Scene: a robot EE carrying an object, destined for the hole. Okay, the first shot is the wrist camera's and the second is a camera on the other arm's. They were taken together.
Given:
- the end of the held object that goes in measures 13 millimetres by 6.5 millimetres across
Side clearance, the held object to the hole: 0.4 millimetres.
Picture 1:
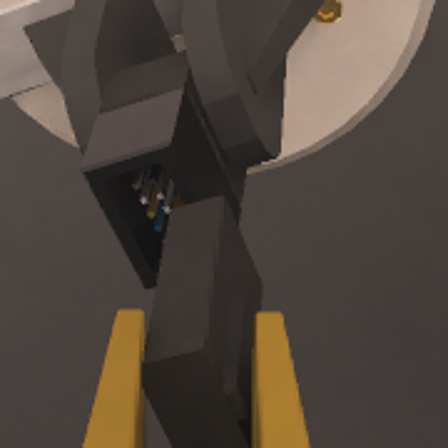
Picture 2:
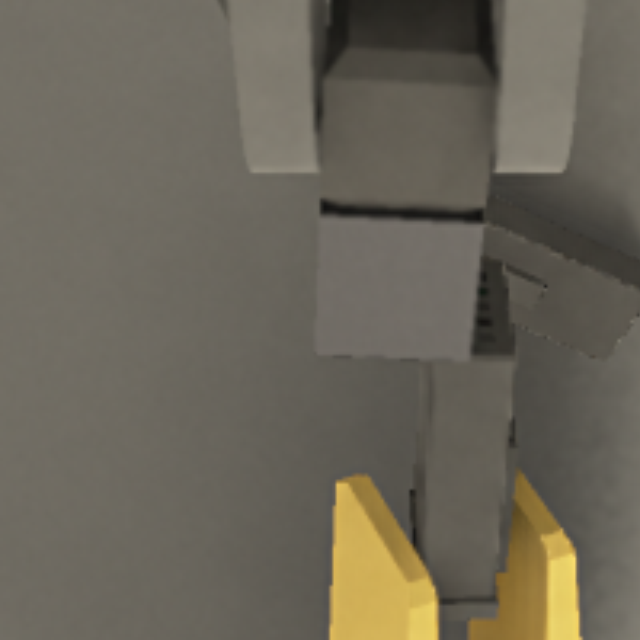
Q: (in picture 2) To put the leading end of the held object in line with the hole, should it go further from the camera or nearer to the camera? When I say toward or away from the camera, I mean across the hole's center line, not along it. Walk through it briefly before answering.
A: Picture 2: leading end at (469, 306), hole at (392, 288)
Picture 1: leading end at (217, 248), hole at (157, 219)
Let g be the gap along the axis, d the offset away from picture 2's camera, and s the offset to the right in picture 2
s ≈ 6.0 mm
In picture 2 it looks 1.0 mm out along the axis: 0.8 g - 0.59 d + 0.02 s = 1.0
In picture 1 it looks 1.6 mm out along the axis: 0.57 g + 0.64 d - 0.51 s = 1.6
Solving: g = 3.9 mm, d = 3.8 mm
So: Nearer

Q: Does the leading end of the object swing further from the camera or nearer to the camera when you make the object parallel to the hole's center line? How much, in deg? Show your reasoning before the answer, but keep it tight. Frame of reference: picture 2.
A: Leading end at (469, 306)
20 mm back along its center line: (456, 494)
If it were straight, that would be at (450, 492)
The difference has a component of 1.2 px nearer to the camera
At about 7.91 px/mm, that's 1.2 / 7.91 = 0.2 mm
Its back end leans asin(0.2 / 20) = 1° that way, so its leading end points further from the camera
So: Nearer, 1°

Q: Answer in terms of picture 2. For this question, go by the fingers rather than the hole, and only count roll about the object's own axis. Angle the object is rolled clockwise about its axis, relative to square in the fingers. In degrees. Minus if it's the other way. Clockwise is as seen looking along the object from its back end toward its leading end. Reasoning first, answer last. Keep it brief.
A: Across its leading end, its midline runs from (428, 306) to (511, 306)
Square in the fingers, that would run from (432, 315) to (507, 297)
So it's rolled about 22° anticlockwise
So: -22

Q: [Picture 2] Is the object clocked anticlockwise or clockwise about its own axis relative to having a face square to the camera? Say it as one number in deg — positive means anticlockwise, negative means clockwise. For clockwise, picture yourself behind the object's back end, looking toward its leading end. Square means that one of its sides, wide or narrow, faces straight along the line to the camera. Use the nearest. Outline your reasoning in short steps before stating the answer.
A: Across its leading end, its midline runs from (428, 306) to (511, 306)
Square to the camera, that would run from (428, 303) to (511, 309)
So it's rolled about 6° clockwise
So: -6

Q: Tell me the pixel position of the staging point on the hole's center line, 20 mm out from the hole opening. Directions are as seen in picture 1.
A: (131, 330)

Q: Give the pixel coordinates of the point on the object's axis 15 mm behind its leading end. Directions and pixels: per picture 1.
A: (206, 331)

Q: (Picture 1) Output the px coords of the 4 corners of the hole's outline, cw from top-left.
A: (102, 179), (162, 161), (210, 258), (153, 275)

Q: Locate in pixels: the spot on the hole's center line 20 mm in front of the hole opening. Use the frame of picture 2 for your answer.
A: (379, 483)

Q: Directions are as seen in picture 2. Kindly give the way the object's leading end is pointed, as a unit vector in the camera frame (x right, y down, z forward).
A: [0.03, -0.74, -0.67]

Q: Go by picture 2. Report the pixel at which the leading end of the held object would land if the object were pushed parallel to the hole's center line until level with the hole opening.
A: (474, 266)

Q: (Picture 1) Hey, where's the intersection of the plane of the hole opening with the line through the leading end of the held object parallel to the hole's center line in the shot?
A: (220, 228)

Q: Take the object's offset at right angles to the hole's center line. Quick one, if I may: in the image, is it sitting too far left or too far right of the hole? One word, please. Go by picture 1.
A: right
